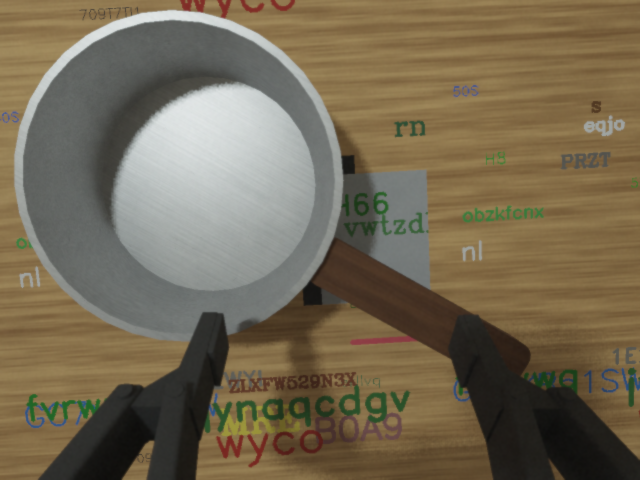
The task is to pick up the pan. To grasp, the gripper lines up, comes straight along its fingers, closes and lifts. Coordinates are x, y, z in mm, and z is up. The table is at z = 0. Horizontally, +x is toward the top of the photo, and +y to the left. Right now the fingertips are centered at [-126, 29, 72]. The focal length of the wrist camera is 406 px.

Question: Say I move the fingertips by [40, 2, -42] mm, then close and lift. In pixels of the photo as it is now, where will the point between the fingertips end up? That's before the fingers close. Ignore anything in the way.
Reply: [331, 222]

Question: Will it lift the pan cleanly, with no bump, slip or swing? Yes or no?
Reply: No

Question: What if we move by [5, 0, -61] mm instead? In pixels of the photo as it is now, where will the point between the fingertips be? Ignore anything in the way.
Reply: [333, 284]

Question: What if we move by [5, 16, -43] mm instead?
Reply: [301, 292]
